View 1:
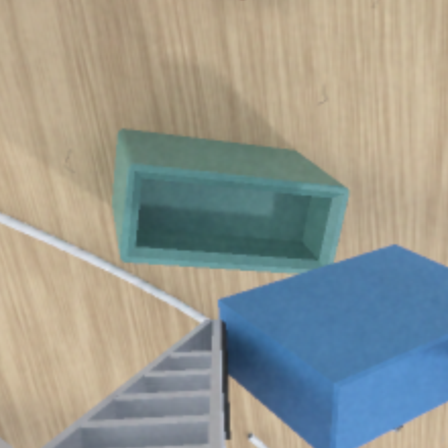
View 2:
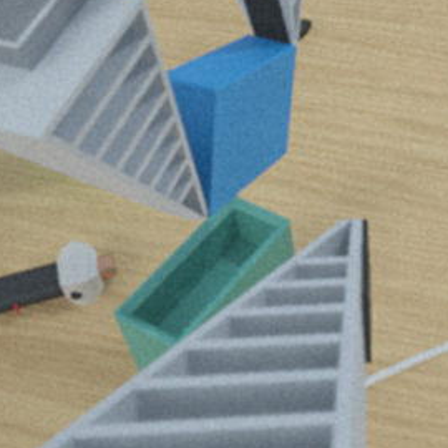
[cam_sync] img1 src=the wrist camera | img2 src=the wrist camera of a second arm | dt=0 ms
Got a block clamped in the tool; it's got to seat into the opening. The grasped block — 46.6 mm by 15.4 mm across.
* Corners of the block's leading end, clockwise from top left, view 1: (219, 300), (390, 246), (385, 301), (221, 362)

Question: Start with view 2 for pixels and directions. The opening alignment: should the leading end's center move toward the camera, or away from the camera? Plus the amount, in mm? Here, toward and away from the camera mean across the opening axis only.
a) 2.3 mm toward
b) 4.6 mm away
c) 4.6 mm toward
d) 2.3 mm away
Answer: a

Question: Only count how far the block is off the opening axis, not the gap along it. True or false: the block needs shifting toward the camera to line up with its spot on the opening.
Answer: True

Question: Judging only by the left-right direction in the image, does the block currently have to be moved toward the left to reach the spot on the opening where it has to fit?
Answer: Yes

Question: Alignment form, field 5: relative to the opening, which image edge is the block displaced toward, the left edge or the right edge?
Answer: Right edge
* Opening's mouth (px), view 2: (206, 264)
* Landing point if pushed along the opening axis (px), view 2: (242, 249)
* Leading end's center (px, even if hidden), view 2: (226, 177)
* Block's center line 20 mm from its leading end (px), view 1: (377, 341)
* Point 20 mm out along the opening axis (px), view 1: (257, 253)
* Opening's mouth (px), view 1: (237, 224)
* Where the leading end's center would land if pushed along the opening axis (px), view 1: (272, 249)

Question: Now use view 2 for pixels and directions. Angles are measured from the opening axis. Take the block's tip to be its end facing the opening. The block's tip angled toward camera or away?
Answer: toward

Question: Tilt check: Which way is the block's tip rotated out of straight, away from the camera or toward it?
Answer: The tip is rotated 15° toward the camera.
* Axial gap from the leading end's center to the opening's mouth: 31.2 mm

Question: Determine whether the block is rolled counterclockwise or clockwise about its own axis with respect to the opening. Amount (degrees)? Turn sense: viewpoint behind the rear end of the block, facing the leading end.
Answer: 11° counterclockwise
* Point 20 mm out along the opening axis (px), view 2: (194, 219)
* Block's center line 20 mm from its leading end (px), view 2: (230, 110)
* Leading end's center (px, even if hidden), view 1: (311, 301)

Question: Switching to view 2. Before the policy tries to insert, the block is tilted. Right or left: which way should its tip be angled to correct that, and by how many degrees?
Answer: Right, 14 degrees

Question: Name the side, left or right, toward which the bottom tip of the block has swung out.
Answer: left

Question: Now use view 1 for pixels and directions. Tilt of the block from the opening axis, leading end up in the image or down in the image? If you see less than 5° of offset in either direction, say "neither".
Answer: neither

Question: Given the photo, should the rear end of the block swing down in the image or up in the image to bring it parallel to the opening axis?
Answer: Up
